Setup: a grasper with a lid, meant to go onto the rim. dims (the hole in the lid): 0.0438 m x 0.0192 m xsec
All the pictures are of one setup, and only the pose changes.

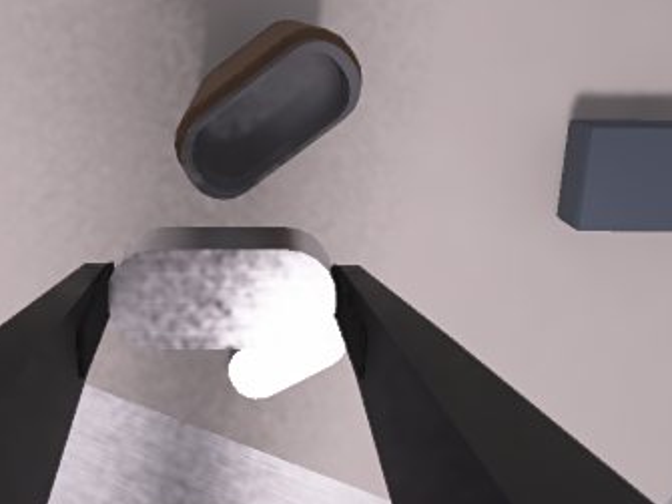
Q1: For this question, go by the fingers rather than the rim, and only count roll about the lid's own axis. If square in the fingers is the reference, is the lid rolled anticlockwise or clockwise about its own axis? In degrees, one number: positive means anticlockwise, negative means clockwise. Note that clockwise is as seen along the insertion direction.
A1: 2
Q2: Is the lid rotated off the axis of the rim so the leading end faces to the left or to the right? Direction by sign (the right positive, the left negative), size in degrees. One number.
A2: 3
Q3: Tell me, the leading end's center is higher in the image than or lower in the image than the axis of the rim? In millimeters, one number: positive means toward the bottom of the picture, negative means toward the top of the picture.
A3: 33.0
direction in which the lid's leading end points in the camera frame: [0.02, -0.33, 0.94]

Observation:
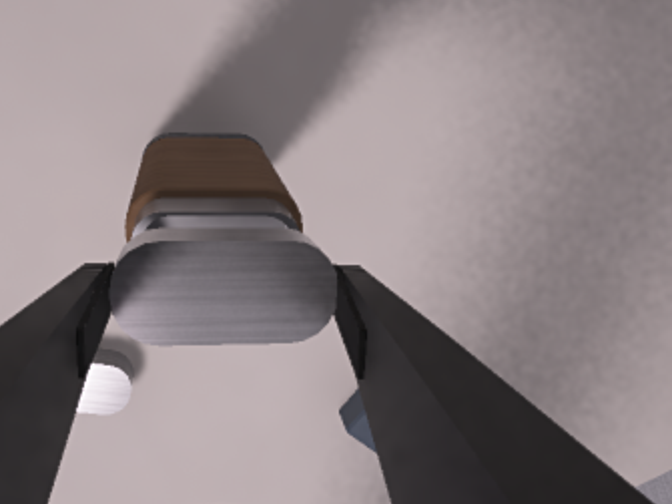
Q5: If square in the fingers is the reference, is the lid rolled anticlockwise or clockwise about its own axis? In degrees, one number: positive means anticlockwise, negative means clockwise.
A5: 0
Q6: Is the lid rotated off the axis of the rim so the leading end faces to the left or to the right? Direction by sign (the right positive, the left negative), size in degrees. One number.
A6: -1
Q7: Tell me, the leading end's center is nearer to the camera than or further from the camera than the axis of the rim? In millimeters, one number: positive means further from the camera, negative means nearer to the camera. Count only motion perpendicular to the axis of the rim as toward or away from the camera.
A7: 0.4
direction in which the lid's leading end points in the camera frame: [-0.12, -0.20, 0.97]

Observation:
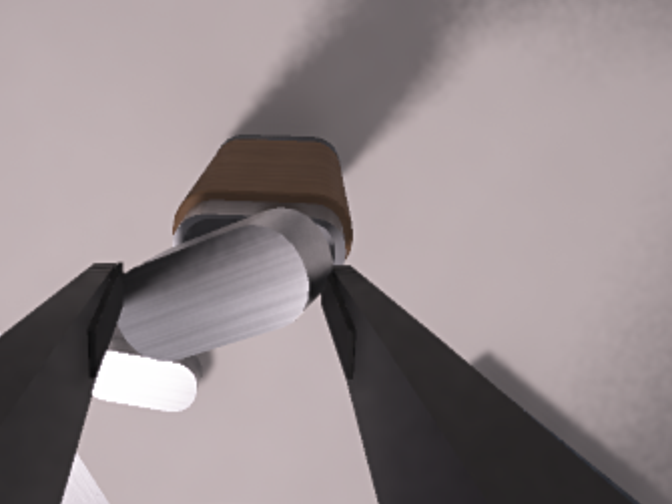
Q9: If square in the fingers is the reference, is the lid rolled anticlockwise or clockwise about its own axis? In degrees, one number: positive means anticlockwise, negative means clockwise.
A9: 26
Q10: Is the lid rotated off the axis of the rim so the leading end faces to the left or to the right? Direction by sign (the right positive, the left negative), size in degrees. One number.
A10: 18
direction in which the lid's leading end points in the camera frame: [0.37, -0.27, 0.89]
